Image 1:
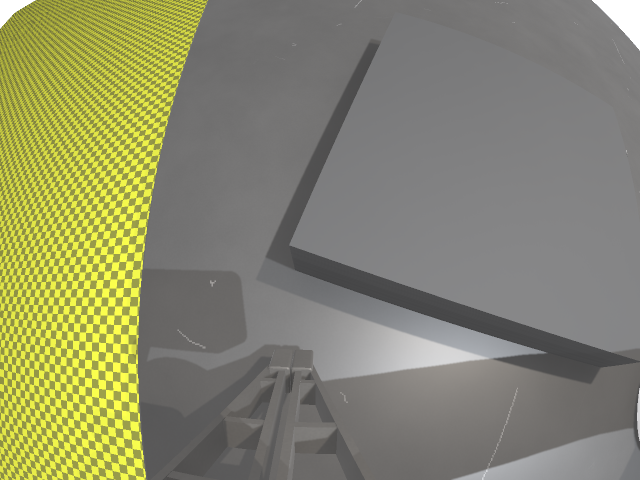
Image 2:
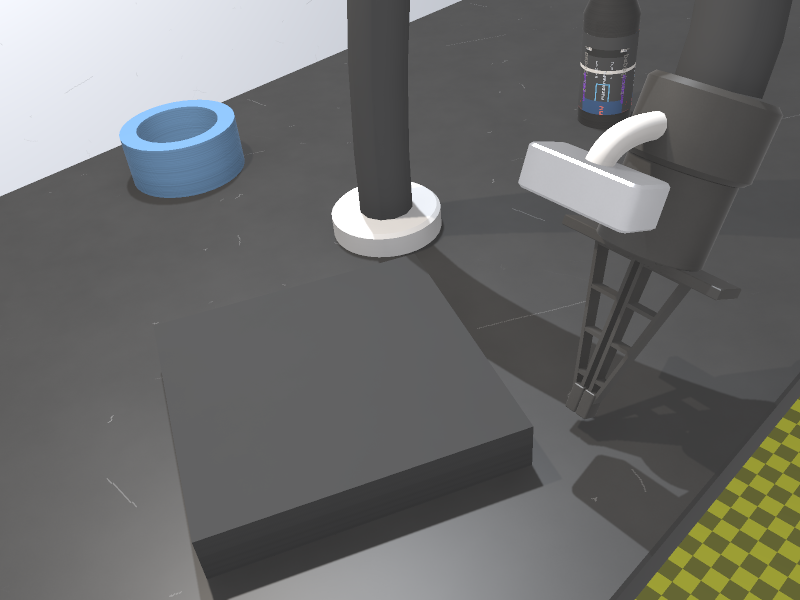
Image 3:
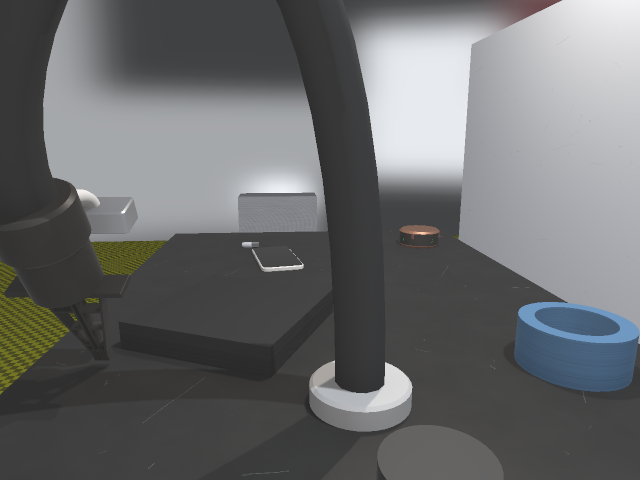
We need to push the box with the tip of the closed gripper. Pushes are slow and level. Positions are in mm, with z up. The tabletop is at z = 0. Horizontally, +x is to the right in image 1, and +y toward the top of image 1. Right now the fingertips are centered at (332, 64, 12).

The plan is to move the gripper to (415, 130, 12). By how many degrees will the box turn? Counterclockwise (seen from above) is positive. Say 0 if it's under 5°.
0

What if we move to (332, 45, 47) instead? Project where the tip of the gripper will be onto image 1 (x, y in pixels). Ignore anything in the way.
(284, 423)

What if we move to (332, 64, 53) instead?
(282, 360)

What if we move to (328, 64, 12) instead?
(282, 361)

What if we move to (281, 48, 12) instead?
(172, 389)

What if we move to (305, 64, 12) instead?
(227, 358)
